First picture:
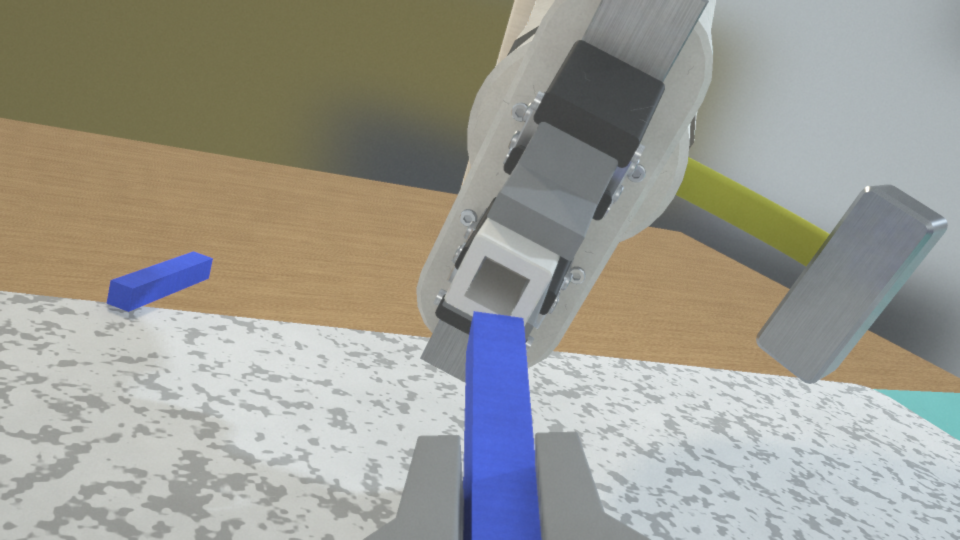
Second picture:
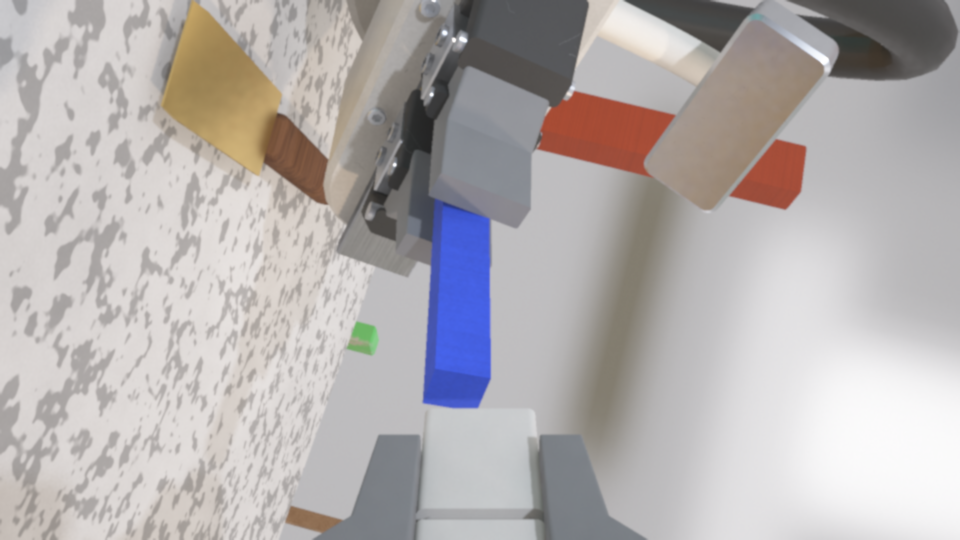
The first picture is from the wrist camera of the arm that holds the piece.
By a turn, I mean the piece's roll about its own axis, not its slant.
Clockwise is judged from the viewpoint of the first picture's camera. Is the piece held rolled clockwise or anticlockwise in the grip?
Clockwise

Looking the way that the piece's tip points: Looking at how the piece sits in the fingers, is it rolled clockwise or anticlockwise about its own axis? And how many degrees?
11° clockwise
